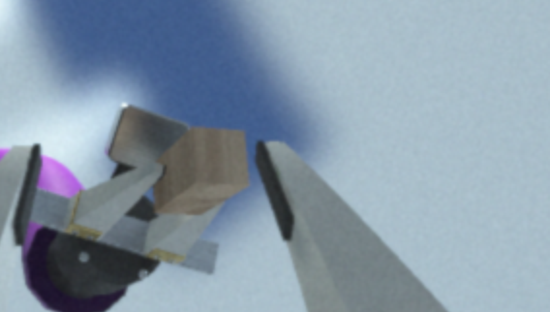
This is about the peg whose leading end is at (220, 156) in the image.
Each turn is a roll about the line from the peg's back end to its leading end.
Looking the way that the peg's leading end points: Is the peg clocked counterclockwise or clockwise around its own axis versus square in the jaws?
clockwise

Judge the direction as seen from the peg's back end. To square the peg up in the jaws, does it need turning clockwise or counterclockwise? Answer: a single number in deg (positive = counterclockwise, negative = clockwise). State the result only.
15.0

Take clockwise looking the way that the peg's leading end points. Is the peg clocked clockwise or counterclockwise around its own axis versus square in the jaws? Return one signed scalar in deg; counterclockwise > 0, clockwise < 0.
-15.0
